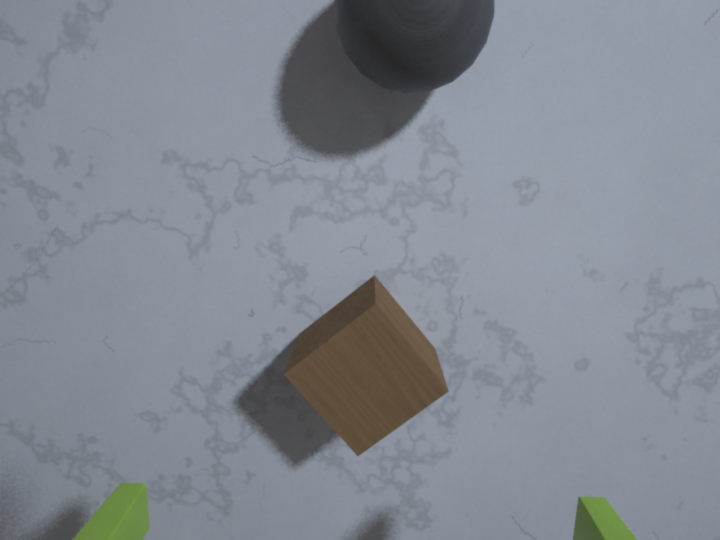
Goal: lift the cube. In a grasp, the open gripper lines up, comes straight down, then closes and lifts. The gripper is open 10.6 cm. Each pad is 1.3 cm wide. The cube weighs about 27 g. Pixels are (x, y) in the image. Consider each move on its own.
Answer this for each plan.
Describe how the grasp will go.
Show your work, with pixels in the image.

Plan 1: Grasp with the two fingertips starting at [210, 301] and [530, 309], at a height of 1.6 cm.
Way in: clear.
The fingers overlap it by 2.0 cm from their tips.
They meet a corner or a slope.
That's too steep for friction to hold.
Answer: It slips out as the fingers close.

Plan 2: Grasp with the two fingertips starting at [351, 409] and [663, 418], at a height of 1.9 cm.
Way in: a finger hits the cube at [348, 416].
Answer: A finger hits the cube on the way in.
